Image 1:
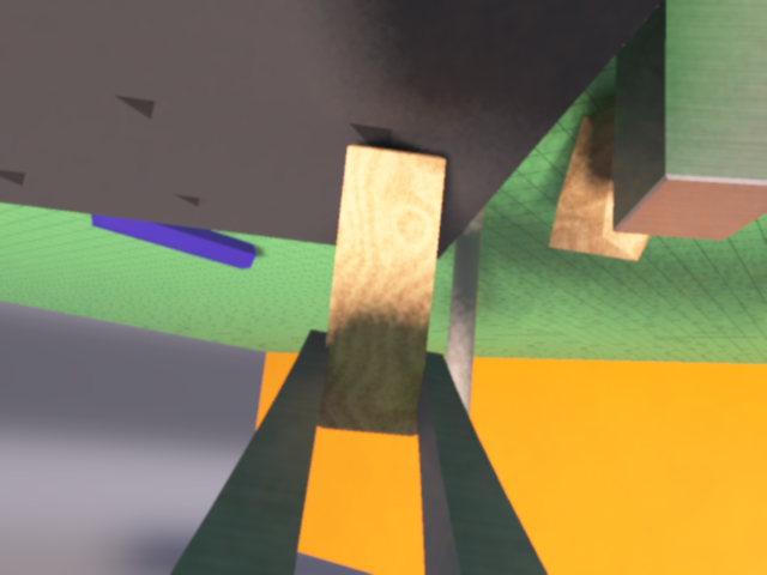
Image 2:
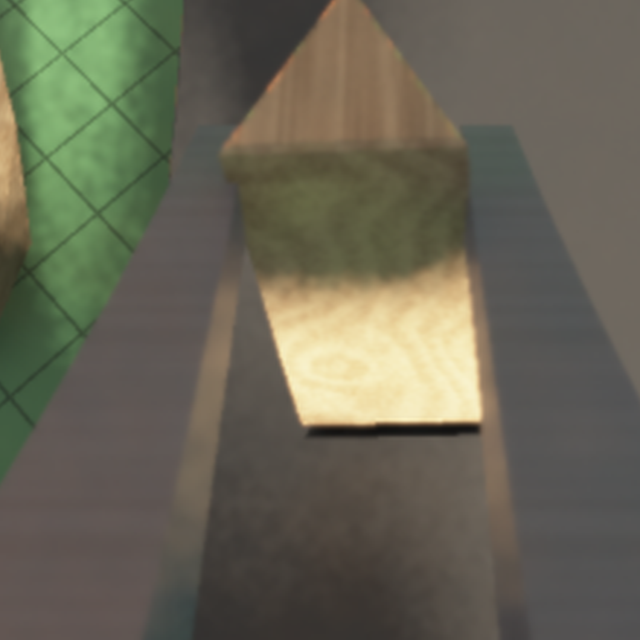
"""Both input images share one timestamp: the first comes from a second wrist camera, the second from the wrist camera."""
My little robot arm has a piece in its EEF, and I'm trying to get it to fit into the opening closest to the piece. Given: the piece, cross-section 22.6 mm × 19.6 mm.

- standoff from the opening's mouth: 3.9 mm
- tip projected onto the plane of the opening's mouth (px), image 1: [395, 143]
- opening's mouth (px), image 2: [395, 383]
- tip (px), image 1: [393, 158]
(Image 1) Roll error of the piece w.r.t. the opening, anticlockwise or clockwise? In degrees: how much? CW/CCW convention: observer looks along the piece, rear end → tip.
0°
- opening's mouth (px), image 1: [395, 143]
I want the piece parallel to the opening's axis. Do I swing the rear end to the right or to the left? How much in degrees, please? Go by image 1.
0°
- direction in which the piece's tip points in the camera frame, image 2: [0.08, 0.62, 0.78]
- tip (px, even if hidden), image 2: [393, 374]
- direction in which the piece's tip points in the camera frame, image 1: [0.10, -0.99, 0.08]
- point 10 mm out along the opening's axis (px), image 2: [390, 360]
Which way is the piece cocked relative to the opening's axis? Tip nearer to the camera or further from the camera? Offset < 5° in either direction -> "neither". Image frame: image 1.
nearer
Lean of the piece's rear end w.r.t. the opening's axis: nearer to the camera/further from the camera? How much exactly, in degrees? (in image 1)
further, 7°
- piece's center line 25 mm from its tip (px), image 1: [383, 261]
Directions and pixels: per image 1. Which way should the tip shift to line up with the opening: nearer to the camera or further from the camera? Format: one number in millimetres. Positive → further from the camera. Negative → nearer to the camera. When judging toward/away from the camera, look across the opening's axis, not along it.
0.0
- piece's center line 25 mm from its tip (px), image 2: [377, 283]
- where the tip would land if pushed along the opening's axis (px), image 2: [395, 383]
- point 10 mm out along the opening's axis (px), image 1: [391, 182]
